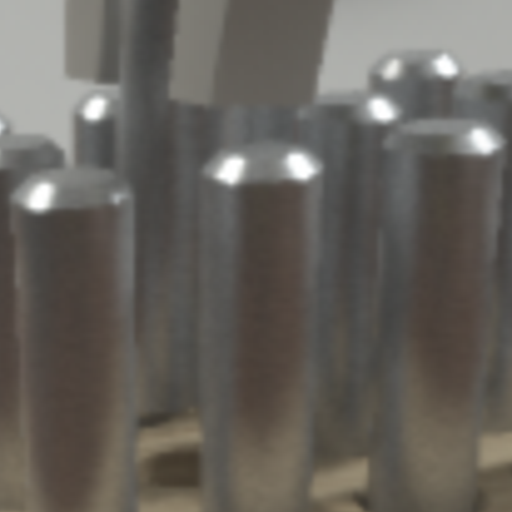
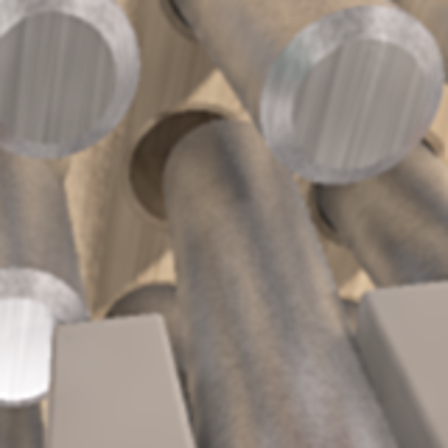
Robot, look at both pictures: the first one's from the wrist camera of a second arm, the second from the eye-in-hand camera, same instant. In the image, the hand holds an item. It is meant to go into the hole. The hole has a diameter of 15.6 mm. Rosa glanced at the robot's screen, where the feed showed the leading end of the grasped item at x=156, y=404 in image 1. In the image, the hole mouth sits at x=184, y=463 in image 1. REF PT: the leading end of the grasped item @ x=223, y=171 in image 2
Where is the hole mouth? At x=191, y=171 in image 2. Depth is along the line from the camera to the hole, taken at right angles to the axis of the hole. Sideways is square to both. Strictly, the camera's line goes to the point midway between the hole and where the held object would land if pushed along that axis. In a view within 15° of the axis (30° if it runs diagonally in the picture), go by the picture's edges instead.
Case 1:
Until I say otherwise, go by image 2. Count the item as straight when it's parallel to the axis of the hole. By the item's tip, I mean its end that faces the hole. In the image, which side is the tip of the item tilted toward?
Right

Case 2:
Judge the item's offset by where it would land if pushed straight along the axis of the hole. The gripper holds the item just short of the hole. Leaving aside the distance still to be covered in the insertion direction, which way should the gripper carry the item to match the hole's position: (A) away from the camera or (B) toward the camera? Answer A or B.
A
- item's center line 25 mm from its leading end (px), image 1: x=165, y=240
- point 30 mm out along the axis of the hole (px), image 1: x=183, y=266
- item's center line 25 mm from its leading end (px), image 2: x=246, y=265
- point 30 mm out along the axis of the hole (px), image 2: x=237, y=273
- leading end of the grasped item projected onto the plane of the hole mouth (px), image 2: x=209, y=145
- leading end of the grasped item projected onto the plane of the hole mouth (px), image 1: x=156, y=463
